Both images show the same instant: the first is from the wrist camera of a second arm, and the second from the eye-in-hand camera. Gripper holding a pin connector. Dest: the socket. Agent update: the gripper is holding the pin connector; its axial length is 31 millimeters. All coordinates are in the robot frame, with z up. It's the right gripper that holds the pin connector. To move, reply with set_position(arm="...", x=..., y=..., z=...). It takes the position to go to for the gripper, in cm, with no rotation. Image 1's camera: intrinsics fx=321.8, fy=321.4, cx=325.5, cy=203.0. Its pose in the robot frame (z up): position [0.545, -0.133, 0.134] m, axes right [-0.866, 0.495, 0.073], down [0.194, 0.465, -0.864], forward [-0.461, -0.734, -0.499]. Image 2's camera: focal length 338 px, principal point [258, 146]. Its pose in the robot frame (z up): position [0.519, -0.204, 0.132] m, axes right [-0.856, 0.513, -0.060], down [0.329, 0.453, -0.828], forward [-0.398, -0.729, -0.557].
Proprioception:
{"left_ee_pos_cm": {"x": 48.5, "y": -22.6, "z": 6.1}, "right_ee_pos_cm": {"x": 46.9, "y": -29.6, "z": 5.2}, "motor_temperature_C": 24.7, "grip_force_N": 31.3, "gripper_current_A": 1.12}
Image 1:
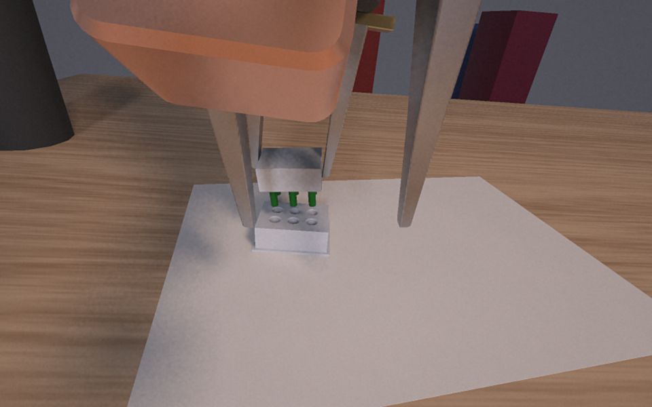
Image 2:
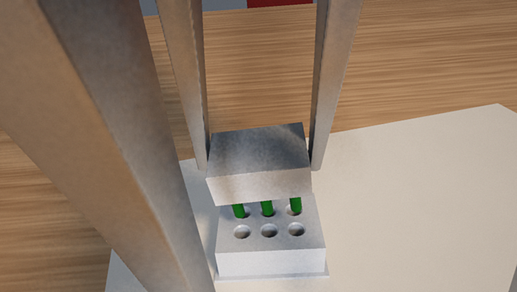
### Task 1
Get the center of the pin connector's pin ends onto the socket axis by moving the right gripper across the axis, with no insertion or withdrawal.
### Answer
set_position(arm="right", x=46.9, y=-29.6, z=5.2)

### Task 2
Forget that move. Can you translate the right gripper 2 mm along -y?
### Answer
set_position(arm="right", x=46.9, y=-29.8, z=5.2)
